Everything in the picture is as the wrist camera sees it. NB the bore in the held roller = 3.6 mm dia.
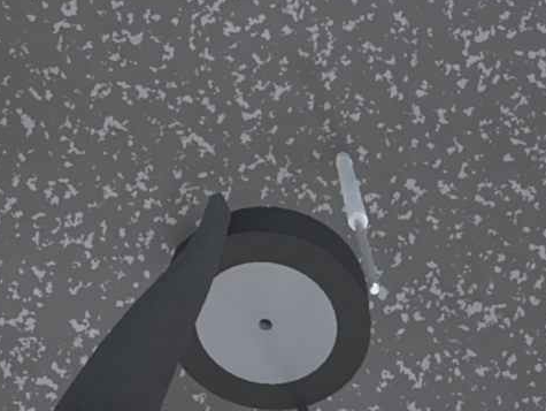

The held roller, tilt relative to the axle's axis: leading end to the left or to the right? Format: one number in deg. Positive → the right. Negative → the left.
3.8
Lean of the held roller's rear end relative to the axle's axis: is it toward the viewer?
No
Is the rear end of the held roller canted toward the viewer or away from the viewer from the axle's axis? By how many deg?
7.6° away
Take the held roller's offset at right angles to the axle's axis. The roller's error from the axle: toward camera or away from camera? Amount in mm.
Toward camera, 6 mm.
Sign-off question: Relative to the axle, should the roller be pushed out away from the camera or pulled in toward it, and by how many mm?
Out away from the camera, 6 mm
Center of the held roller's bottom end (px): [269, 291]
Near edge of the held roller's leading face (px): [259, 204]
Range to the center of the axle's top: 16.7 cm
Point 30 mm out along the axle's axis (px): [395, 377]
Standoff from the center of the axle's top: 5 mm
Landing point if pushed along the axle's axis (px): [270, 278]
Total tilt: 8.5°
